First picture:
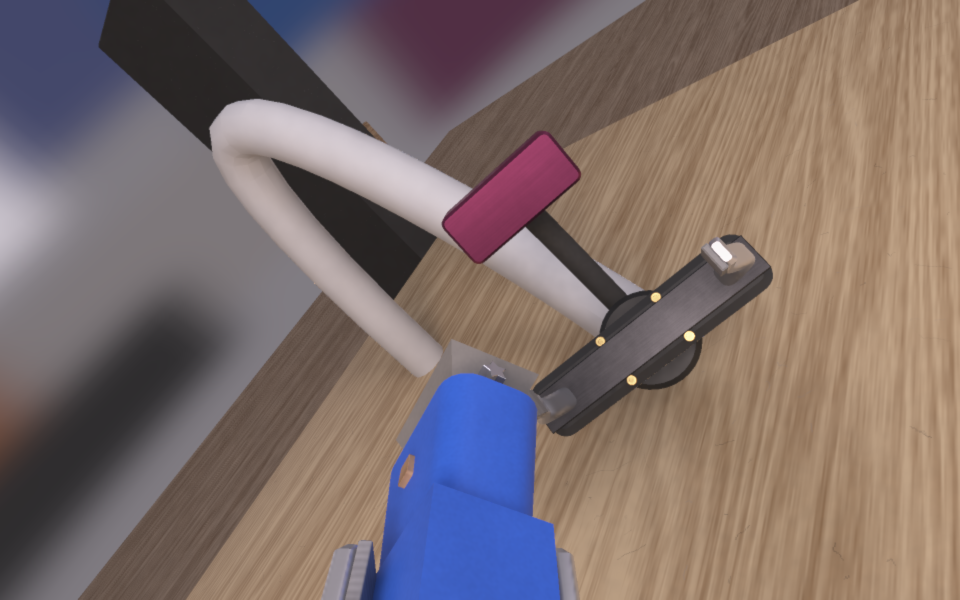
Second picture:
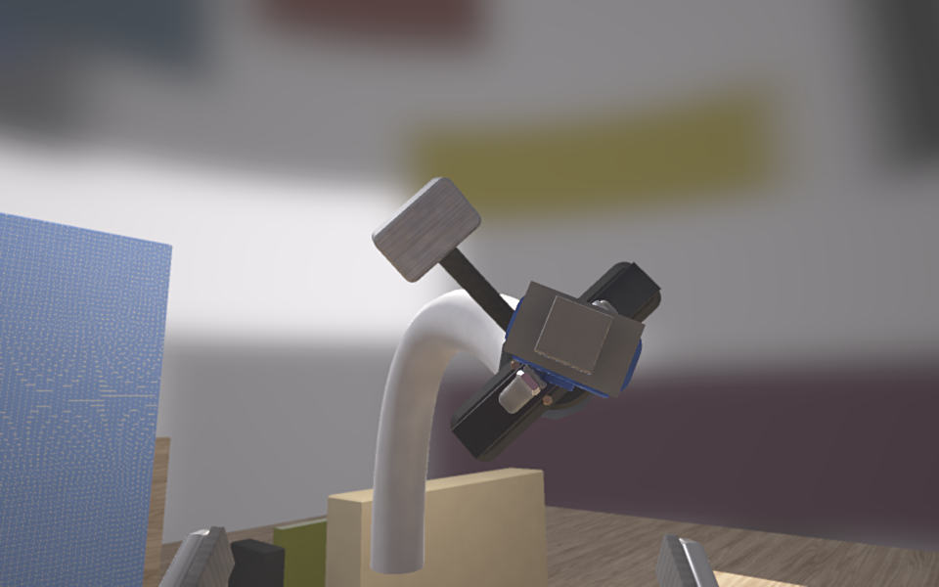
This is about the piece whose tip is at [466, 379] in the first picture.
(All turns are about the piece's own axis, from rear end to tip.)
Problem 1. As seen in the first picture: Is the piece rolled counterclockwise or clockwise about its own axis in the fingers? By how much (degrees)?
25 degrees clockwise

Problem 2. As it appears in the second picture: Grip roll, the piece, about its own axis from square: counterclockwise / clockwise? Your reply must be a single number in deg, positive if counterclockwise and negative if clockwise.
25
